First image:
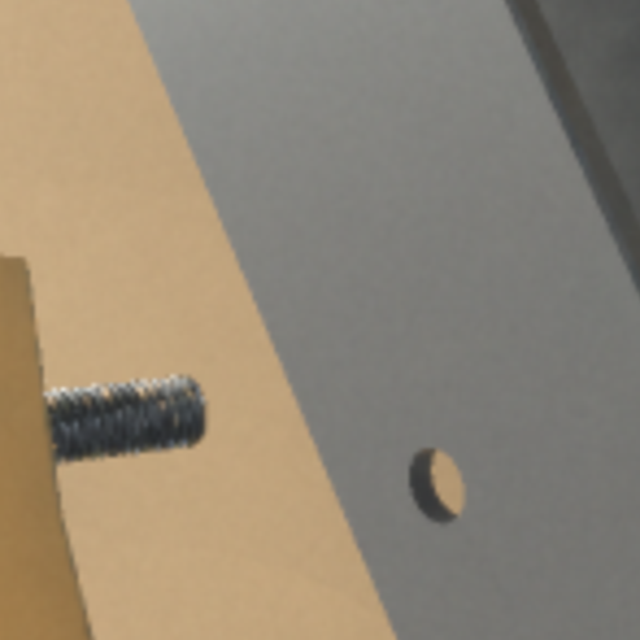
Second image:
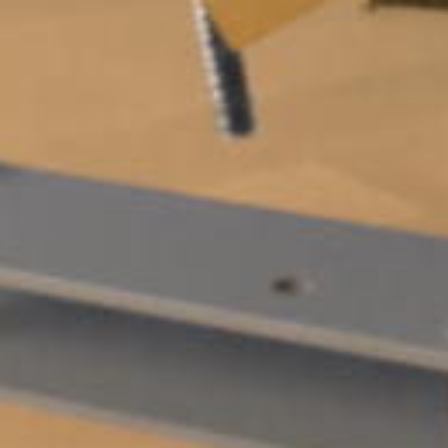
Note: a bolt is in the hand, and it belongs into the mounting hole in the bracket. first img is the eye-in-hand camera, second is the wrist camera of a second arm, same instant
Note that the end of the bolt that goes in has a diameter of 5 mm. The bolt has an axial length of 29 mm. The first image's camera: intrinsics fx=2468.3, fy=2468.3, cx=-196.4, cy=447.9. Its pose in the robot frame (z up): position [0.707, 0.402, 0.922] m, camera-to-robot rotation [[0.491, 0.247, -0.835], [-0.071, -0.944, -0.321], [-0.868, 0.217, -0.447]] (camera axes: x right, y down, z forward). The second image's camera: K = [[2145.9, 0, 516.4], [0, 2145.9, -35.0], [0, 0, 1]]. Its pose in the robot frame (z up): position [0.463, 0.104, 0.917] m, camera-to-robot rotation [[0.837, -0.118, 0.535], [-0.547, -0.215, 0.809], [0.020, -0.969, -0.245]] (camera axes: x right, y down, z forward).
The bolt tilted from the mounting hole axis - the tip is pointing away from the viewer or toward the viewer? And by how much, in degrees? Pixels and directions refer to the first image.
toward, 6°
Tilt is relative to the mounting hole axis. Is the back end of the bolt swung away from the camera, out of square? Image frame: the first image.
Yes
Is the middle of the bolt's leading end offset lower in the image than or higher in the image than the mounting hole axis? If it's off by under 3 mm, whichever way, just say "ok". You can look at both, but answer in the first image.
higher
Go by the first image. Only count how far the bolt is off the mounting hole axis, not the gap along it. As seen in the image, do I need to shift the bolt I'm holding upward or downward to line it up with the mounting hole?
downward
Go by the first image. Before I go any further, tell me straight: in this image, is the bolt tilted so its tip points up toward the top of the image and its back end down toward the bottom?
No
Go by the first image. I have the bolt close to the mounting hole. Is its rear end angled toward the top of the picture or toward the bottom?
Top
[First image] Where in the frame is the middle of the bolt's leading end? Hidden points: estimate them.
(190, 411)
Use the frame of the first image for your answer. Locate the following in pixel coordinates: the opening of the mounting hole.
(436, 485)
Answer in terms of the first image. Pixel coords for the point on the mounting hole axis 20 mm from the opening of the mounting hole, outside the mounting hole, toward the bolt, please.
(211, 552)
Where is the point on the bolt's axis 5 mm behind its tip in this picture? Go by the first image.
(124, 419)
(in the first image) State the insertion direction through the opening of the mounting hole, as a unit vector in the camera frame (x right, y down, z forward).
[0.87, -0.22, 0.45]
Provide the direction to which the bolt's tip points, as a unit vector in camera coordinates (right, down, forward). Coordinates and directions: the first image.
[0.94, -0.11, 0.34]
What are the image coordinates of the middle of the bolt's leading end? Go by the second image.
(238, 133)
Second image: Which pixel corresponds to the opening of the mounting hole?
(292, 286)
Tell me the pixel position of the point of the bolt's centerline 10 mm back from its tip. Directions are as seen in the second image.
(225, 62)
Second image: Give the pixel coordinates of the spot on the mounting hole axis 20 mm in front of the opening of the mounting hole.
(291, 141)
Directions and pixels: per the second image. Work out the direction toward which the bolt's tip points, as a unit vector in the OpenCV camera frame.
[0.15, 0.95, 0.26]
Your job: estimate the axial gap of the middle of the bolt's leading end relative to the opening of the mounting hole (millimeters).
19.0 mm
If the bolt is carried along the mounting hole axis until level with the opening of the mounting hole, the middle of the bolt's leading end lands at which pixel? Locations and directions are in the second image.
(240, 268)
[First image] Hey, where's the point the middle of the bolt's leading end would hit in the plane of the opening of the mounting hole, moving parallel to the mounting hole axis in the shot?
(406, 354)
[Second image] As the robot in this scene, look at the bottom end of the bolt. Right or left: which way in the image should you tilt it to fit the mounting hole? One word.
left
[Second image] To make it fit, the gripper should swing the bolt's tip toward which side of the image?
Left
